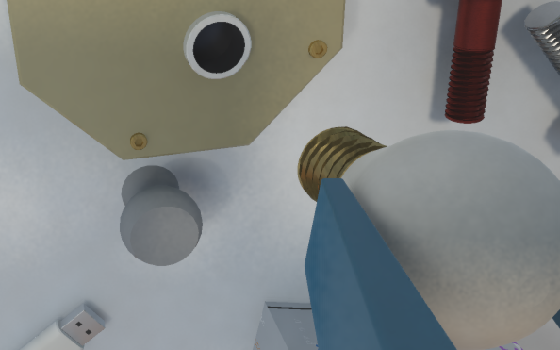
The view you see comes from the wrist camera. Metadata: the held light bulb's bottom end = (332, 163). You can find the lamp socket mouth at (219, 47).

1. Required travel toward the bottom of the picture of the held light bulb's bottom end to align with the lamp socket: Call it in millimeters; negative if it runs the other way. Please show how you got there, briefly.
Leading end at (332, 163), lamp socket at (219, 47)
Gap along the axis ≈ 79.2 mm
Pushed straight in, it lands at (222, 45)
Its miss has a component of 1.8 px toward the top of the picture
Scale that way ≈ 3.5 px/mm
Offset = 1.8 / 3.5 = 0.5 mm
Final answer: +0.5
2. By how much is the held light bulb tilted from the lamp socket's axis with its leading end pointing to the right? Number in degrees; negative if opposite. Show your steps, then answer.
Leading end at (332, 163)
30 mm back along its center line: (445, 235)
If it were straight, that would be at (420, 258)
The difference has a component of 21.3 px to the right
At about 7.24 px/mm, that's 21.3 / 7.24 = 2.9 mm
Its rear end leans asin(2.9 / 30) = 6° that way, so its leading end points to the left
Final answer: -6
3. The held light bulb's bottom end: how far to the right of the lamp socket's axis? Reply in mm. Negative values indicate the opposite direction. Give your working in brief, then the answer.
Leading end at (332, 163), lamp socket at (219, 47)
Gap along the axis ≈ 79.2 mm
Pushed straight in, it lands at (222, 45)
Its miss has a component of 3.5 px to the right
Scale that way ≈ 3.5 px/mm
Offset = 3.5 / 3.5 = 1.0 mm
Final answer: +1.0
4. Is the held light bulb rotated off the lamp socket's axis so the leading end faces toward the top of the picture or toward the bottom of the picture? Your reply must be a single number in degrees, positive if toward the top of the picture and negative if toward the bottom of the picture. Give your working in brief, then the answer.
Leading end at (332, 163)
30 mm back along its center line: (445, 235)
If it were straight, that would be at (420, 258)
The difference has a component of 20.9 px toward the top of the picture
At about 6.64 px/mm, that's 20.9 / 6.64 = 3.1 mm
Its rear end leans asin(3.1 / 30) = 6° that way, so its leading end points toward the bottom of the picture
Final answer: -6
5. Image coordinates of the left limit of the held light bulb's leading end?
(296, 166)
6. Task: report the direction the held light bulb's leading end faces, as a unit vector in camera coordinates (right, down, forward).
[-0.18, -0.32, 0.93]
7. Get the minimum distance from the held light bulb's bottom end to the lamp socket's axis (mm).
1.1 mm
